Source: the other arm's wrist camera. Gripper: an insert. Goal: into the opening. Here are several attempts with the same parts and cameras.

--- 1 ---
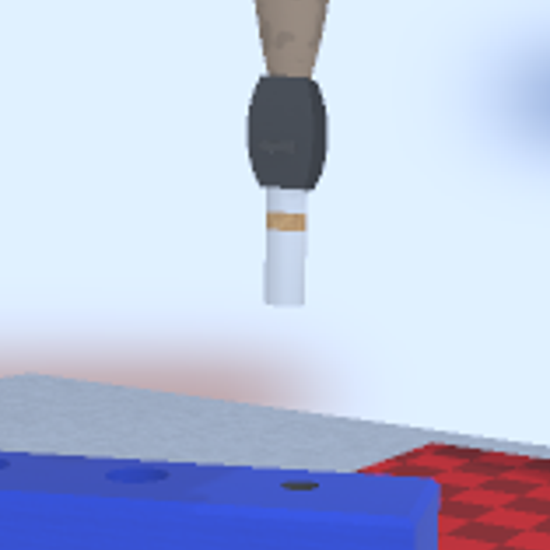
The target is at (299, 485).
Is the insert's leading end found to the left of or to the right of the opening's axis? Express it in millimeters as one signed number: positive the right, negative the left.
-1.6

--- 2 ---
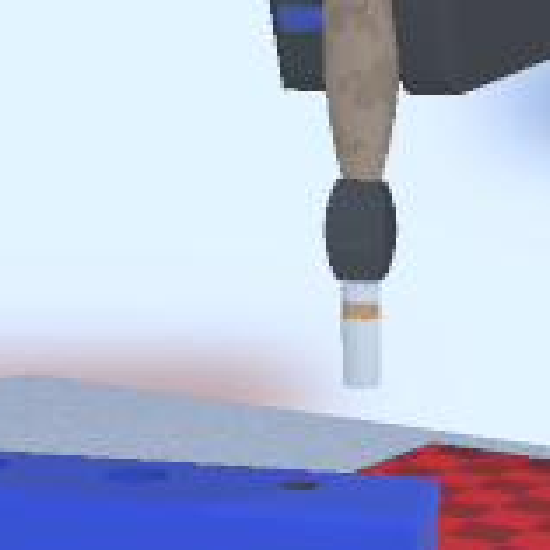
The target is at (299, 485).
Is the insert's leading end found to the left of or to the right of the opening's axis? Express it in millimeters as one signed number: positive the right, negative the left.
+7.7

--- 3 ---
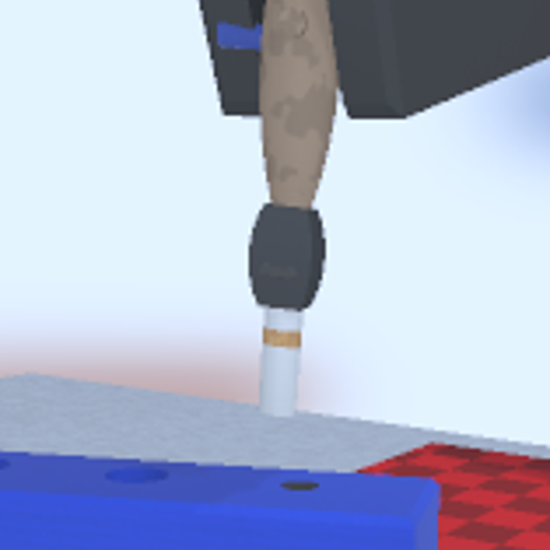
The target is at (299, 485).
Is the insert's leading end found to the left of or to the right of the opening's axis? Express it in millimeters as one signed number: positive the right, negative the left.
-2.7

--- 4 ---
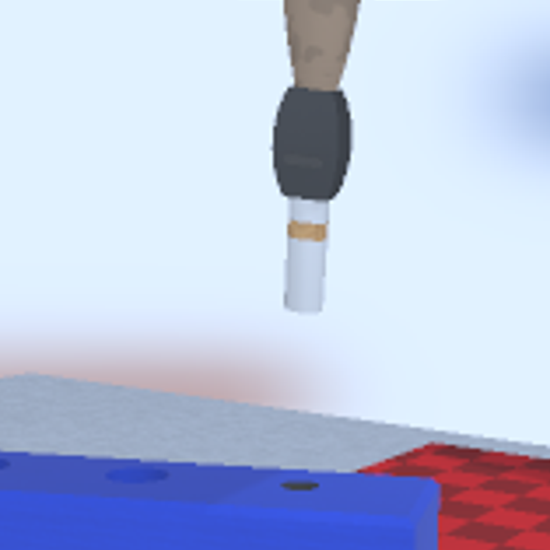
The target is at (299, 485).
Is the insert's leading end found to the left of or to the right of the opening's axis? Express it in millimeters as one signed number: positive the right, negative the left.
+0.6

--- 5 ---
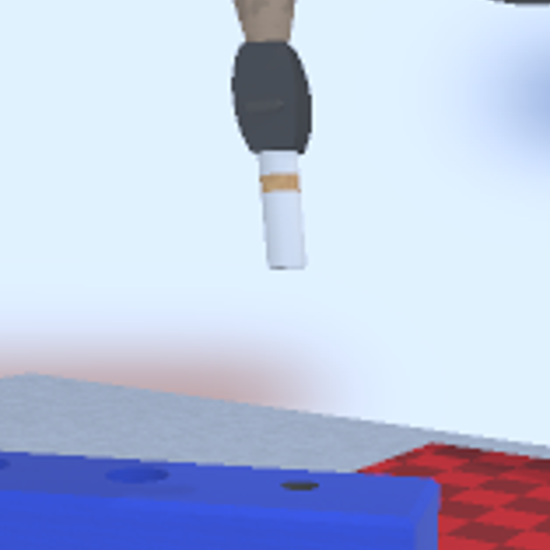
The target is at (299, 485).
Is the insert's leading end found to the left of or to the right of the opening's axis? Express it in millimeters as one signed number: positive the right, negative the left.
-1.2

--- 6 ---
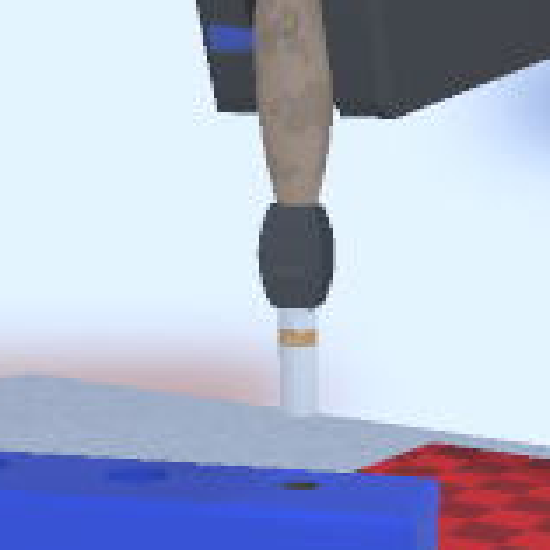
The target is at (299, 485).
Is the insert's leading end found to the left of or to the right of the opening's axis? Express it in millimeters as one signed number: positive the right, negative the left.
0.0

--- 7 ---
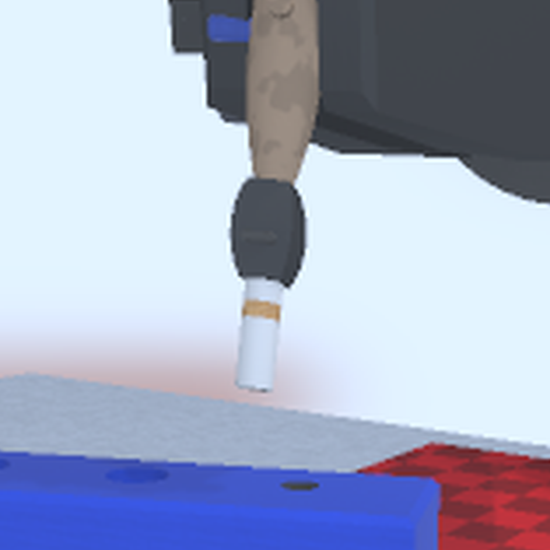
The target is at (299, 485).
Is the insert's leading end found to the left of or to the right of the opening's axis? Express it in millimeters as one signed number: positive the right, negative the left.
-5.5

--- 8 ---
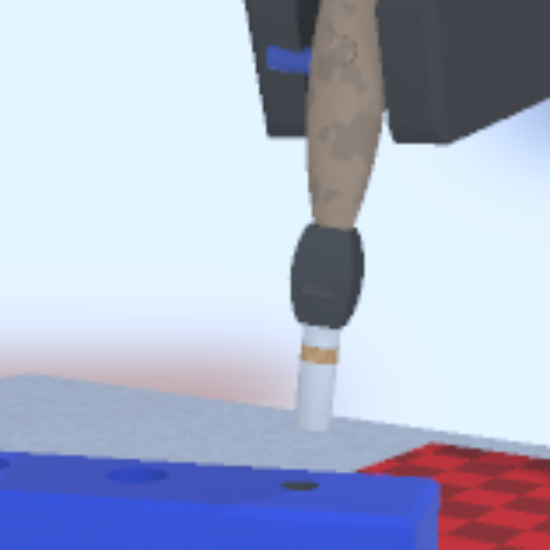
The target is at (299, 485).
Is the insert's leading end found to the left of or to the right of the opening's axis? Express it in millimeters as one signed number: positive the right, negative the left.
+1.6
